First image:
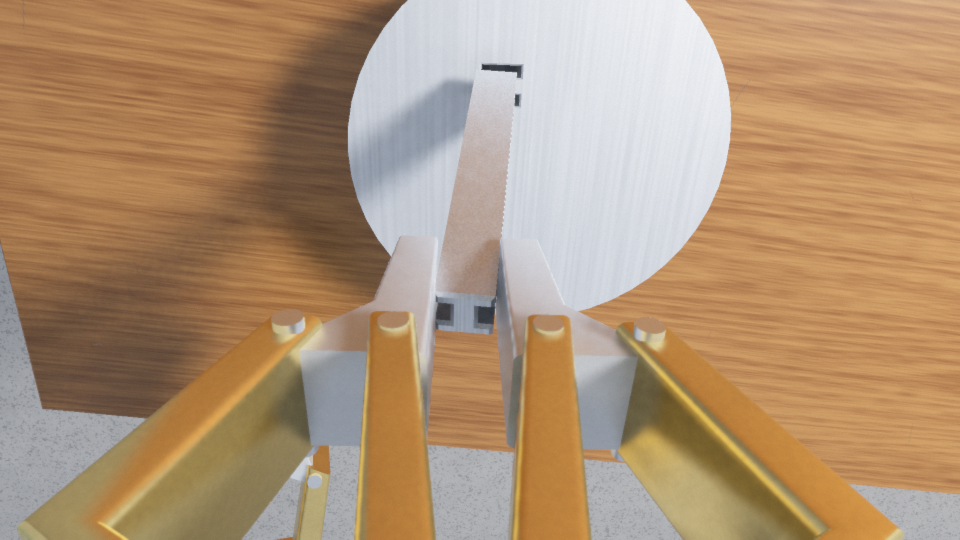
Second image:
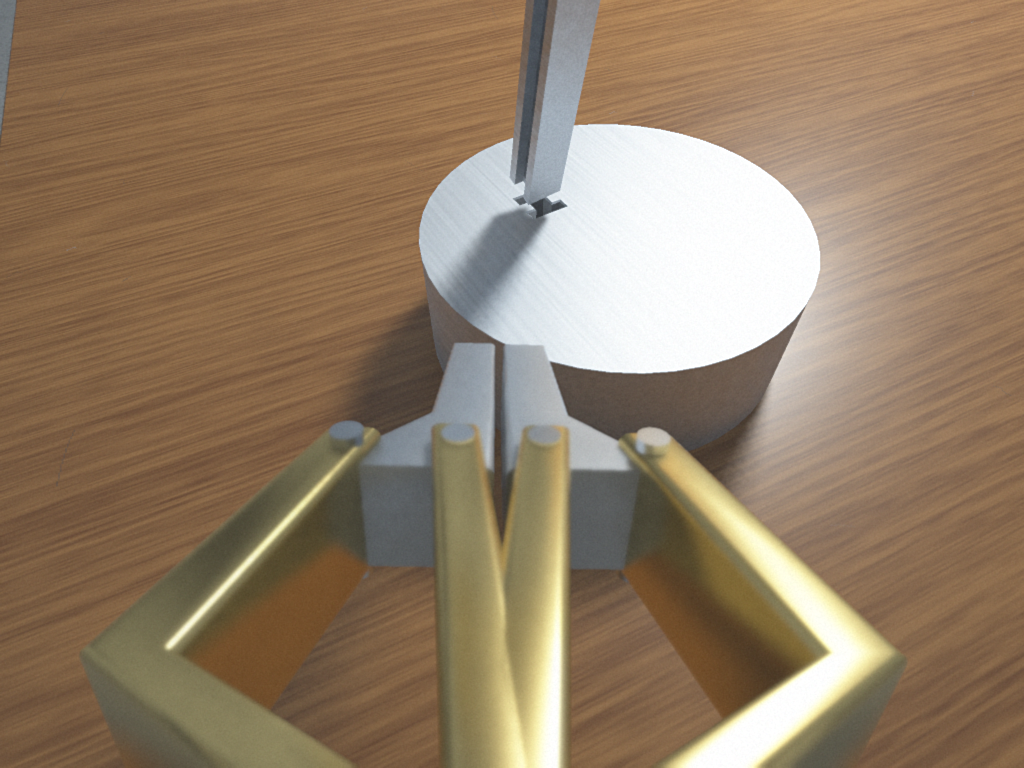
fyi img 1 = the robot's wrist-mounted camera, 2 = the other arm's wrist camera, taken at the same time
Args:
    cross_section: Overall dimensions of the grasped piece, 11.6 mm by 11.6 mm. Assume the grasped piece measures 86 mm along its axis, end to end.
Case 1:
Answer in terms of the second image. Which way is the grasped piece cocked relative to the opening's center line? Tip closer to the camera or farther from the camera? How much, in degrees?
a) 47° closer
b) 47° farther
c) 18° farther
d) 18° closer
c

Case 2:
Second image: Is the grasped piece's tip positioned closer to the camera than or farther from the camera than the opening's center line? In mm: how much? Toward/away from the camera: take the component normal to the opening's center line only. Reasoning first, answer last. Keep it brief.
Tip at (534,185), opening at (539,202)
Gap along the axis ≈ 6.5 mm
Pushed straight in, it lands at (534,203)
Its miss has a component of 0.9 px closer to the camera
Scale that way ≈ 1.83 px/mm
Offset = 0.9 / 1.83 = 0.5 mm
=> Closer, 0.5 mm

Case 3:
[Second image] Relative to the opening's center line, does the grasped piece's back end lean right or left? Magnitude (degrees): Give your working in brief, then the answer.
Tip at (534,185)
50 mm back along its center line: (554,53)
If it were straight, that would be at (537,14)
The difference has a component of 17.5 px right
At about 4.02 px/mm, that's 17.5 / 4.02 = 4.4 mm
Its back end leans asin(4.4 / 50) = 5° that way, so its tip points left
=> Right, 5°

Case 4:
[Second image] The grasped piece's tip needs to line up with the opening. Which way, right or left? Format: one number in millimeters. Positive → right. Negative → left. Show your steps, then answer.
Tip at (534,185), opening at (539,202)
Gap along the axis ≈ 6.5 mm
Pushed straight in, it lands at (534,203)
Its miss has a component of 5.6 px left
Scale that way ≈ 3.09 px/mm
Offset = 5.6 / 3.09 = 1.8 mm
=> 1.8
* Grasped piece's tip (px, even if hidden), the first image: (495,88)
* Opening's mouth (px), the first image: (500,86)
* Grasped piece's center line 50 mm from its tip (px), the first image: (480,197)
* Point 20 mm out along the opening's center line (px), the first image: (504,101)
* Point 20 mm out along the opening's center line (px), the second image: (541,145)
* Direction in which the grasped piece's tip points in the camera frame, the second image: [-0.06, 0.36, 0.93]
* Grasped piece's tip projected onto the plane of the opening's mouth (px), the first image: (494,83)

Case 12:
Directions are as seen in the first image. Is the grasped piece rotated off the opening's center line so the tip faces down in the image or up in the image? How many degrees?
Up, 18°

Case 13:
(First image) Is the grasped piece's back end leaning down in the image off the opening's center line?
Yes
